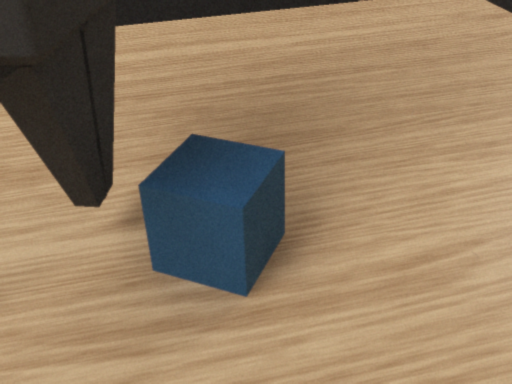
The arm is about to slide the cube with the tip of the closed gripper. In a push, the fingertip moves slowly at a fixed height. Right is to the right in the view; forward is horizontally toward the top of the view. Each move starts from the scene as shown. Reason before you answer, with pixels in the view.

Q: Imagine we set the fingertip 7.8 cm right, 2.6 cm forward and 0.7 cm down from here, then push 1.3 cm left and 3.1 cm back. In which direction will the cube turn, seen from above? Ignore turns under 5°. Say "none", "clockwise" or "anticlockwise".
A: Center of mass: (218, 211)
Path: (305, 170) to (275, 216)
Looking along the push, its line passes 1.6 cm left of the center of mass.
Pushing on the left turns it clockwise.
Answer: clockwise

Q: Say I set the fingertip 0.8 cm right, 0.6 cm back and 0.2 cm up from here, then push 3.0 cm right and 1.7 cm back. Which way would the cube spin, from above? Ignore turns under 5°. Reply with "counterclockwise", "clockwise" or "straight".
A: Center of mass: (218, 211)
Path: (111, 201) to (192, 229)
Looking along the push, its line passes 1.4 cm right of the center of mass.
Pushing on the right turns it counterclockwise.
Answer: counterclockwise

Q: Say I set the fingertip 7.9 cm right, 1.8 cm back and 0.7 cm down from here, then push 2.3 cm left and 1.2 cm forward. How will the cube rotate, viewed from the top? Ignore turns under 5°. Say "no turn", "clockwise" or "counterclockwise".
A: Center of mass: (218, 211)
Path: (318, 239) to (251, 219)
Looking along the push, its line passes 1.0 cm right of the center of mass.
Pushing on the right turns it counterclockwise.
Answer: counterclockwise

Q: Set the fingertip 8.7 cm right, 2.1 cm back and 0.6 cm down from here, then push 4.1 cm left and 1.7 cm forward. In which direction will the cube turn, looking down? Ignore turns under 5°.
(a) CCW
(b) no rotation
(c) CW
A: Center of mass: (218, 211)
Path: (341, 243) to (221, 215)
Looking along the push, its line passes 0.7 cm right of the center of mass.
Pushing on the right turns it counterclockwise.
Answer: a
